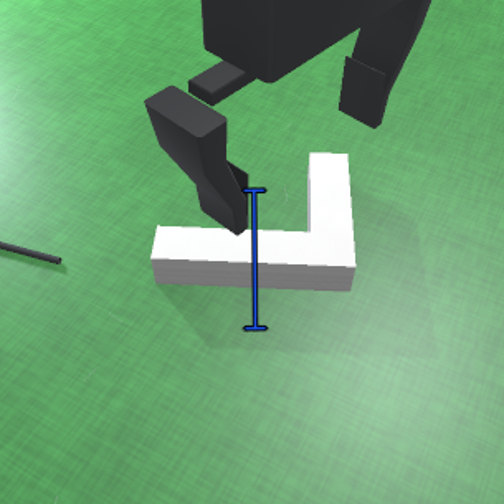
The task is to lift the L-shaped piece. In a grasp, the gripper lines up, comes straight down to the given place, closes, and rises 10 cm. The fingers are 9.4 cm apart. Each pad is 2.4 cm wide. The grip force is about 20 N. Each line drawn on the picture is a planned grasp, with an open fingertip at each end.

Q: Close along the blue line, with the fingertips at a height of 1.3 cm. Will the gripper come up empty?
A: No
